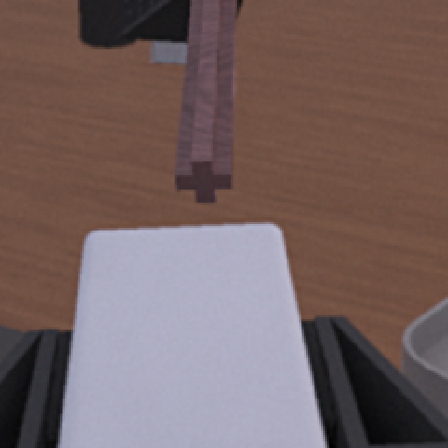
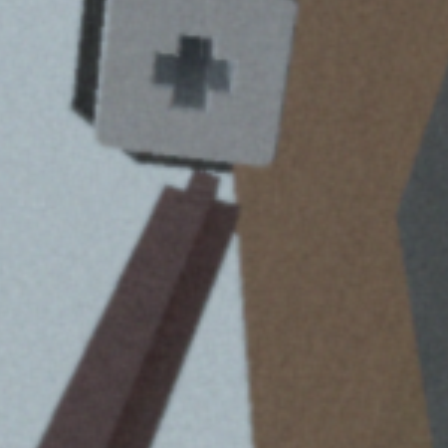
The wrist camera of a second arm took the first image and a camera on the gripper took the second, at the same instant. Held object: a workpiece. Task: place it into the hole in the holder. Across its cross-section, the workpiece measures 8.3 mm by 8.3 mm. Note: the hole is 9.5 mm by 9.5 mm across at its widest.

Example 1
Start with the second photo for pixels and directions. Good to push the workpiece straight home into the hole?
Not yet. Tilt the workpiece's tail end 14° right and 3° towards the camera, pivoting on its tip. Roll it 3° counterclockwise, as seen from its tail end. Move the workpiece 3.4 mm towards the camera. Then guide it straight in.

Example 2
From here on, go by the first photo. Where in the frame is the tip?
(203, 182)

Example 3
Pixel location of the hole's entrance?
(186, 310)

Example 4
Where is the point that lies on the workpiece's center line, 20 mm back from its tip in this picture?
(208, 97)

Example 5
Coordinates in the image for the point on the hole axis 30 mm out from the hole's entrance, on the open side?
(181, 180)

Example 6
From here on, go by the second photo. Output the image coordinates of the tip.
(200, 206)

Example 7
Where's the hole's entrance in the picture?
(194, 73)

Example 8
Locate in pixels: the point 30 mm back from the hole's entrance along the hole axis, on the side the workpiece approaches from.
(200, 177)

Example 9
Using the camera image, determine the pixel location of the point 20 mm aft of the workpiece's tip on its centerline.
(156, 307)

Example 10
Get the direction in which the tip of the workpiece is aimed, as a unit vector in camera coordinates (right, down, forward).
[0.34, -0.36, 0.87]

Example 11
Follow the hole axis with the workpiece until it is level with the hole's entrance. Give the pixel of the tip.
(194, 99)

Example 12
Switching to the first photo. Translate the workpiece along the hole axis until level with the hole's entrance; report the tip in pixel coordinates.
(214, 312)
